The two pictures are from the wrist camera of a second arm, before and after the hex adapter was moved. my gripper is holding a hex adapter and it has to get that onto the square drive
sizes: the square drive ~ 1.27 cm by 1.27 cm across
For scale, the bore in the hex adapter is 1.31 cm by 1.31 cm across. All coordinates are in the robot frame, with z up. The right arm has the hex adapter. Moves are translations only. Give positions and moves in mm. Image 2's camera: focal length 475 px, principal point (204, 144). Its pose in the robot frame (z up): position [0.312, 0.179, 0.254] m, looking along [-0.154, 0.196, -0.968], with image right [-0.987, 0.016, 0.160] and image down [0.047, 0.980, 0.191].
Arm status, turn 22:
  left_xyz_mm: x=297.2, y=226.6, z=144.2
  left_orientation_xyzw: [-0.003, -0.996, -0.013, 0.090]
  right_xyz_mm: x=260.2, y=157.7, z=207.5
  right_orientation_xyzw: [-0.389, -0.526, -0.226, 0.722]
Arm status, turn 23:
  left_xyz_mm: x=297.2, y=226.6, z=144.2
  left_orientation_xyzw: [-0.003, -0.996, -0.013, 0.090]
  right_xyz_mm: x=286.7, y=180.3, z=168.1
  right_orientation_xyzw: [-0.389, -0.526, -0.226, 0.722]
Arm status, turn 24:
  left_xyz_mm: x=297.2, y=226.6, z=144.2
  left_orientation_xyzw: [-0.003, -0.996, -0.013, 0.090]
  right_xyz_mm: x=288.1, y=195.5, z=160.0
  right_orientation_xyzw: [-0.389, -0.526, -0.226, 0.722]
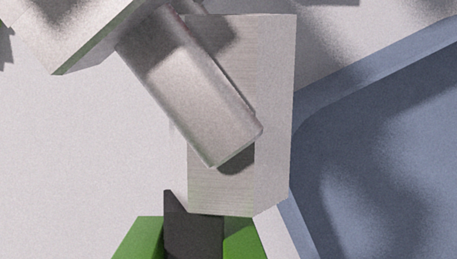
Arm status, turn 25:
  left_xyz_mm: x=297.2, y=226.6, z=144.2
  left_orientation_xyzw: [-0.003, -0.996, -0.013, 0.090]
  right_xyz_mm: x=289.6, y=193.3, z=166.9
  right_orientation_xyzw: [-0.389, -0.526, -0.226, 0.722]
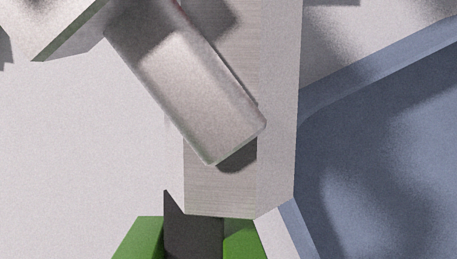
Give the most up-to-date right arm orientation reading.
[-0.389, -0.526, -0.226, 0.722]
